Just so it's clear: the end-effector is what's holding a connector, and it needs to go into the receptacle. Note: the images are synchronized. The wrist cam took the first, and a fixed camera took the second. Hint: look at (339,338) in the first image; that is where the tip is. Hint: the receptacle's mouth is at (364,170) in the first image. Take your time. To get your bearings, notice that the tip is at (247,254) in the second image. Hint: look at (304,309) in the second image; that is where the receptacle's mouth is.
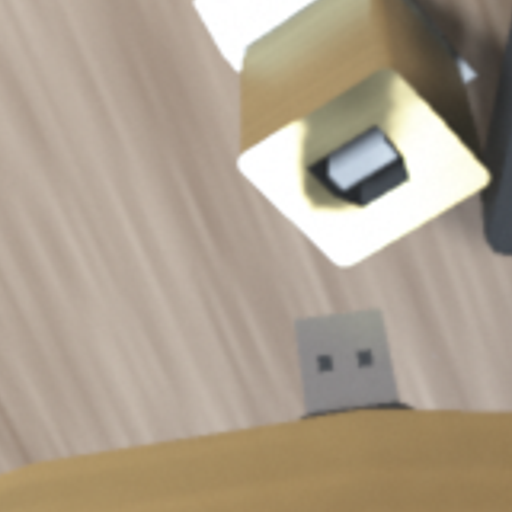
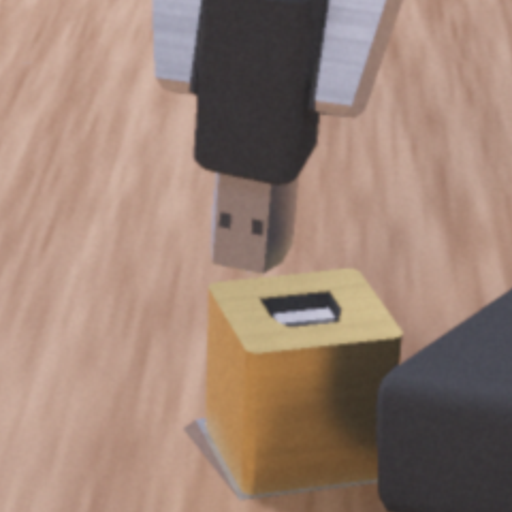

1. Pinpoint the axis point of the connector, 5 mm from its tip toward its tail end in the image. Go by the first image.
(346,381)
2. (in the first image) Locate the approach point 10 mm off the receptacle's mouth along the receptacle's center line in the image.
(372,241)
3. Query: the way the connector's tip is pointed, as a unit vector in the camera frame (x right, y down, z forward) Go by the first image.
[-0.06, -0.57, 0.82]
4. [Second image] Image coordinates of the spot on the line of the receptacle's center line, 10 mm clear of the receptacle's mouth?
(307,228)
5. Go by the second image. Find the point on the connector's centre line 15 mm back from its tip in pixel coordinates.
(257,129)
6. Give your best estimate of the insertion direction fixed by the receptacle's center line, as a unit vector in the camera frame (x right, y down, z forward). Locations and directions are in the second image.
[-0.04, 0.85, 0.53]
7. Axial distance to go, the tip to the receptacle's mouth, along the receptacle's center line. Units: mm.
11.1 mm
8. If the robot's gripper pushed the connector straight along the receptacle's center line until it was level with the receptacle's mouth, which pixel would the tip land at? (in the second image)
(244,346)
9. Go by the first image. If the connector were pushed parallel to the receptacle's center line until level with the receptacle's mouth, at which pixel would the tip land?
(333,257)
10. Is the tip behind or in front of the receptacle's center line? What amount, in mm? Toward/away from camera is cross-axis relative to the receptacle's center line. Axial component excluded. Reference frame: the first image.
behind, 10.5 mm
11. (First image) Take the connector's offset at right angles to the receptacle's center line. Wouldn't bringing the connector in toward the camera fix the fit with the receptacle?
Yes
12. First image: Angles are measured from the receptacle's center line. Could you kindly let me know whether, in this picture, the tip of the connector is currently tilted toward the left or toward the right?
The tip is tilted toward the left.
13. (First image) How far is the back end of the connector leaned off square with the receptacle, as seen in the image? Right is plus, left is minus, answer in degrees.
3.5°
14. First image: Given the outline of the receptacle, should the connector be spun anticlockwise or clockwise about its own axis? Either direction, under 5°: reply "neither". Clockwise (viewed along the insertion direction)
anticlockwise
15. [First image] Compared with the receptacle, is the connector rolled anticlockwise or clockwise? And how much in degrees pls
clockwise, 32.4°
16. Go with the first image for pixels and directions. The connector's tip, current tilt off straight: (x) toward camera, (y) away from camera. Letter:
x
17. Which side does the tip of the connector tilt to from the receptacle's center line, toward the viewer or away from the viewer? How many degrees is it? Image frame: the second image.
away, 4.5°
